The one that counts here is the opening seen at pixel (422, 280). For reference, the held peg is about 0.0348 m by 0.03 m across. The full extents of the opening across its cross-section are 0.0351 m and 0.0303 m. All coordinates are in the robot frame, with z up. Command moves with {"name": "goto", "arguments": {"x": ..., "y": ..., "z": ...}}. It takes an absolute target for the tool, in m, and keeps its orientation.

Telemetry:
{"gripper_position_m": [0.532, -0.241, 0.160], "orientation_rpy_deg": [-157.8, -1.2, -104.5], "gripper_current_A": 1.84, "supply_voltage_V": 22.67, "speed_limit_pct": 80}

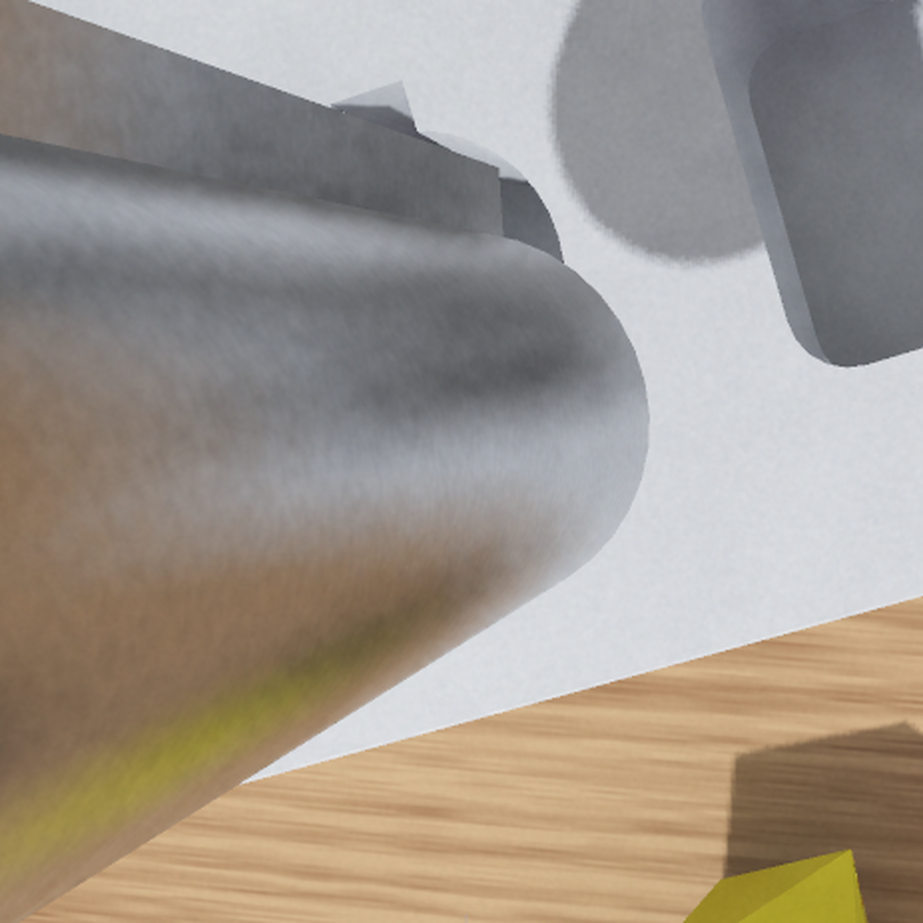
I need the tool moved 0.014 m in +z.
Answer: {"name": "goto", "arguments": {"x": 0.532, "y": -0.241, "z": 0.174}}
